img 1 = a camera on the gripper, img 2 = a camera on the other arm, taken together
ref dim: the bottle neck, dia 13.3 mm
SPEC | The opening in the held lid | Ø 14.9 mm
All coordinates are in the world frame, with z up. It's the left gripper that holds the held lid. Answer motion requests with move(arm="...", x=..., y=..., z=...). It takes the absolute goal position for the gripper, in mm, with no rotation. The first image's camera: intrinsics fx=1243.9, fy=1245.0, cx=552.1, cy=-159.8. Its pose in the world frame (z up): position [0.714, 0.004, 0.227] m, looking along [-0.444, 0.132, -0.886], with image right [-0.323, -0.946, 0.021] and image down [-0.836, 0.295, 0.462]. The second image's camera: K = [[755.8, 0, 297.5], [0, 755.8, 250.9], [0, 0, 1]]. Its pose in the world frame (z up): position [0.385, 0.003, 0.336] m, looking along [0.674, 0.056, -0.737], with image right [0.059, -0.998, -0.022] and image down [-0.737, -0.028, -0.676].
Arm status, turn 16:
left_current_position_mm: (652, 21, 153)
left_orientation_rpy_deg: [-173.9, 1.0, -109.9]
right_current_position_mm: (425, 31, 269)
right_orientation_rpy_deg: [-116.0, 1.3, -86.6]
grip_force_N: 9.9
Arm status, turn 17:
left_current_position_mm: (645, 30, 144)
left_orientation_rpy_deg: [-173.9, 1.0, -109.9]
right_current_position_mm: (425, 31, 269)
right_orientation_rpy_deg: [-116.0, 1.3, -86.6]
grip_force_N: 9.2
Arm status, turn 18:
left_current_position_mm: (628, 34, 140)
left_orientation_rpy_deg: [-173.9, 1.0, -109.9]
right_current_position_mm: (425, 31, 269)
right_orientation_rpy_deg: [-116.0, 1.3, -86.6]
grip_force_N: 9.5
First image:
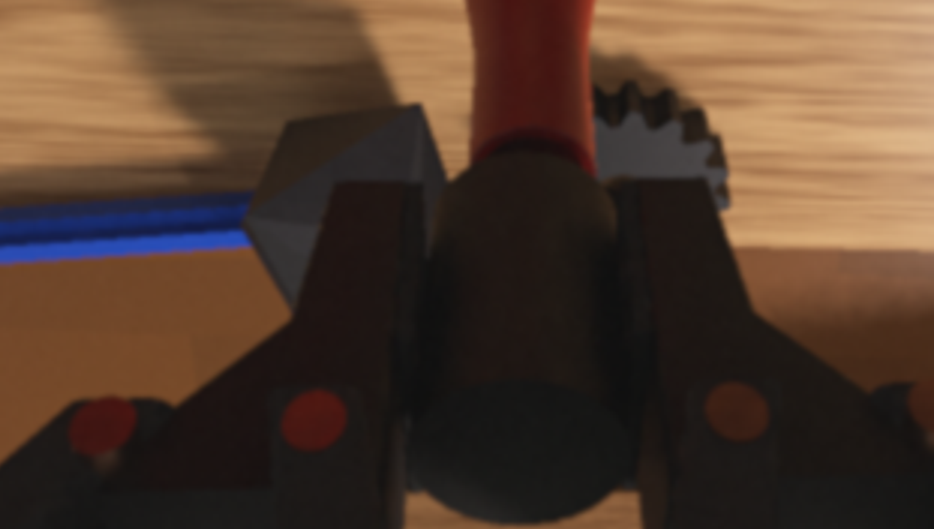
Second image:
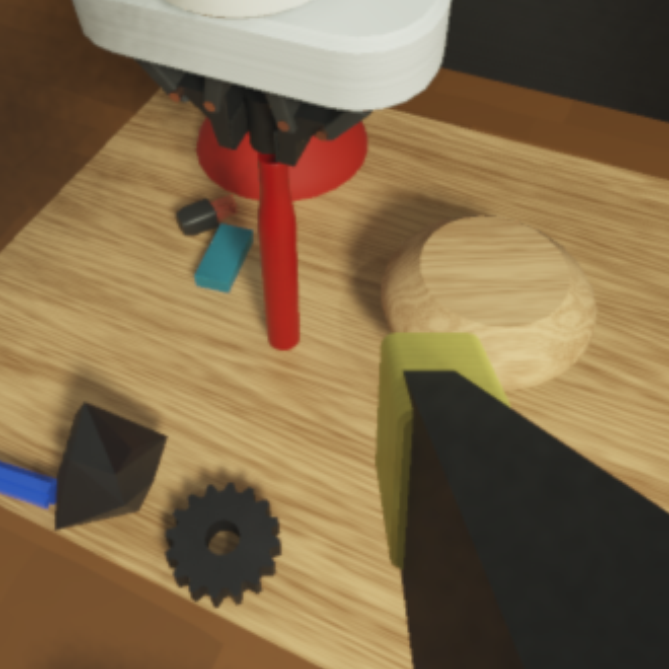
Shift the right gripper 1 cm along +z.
move(arm="right", x=425, y=31, z=279)
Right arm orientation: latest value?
[-116.0, 1.3, -86.6]
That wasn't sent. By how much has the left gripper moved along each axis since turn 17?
(-17, 4, -4)
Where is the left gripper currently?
(628, 34, 140)
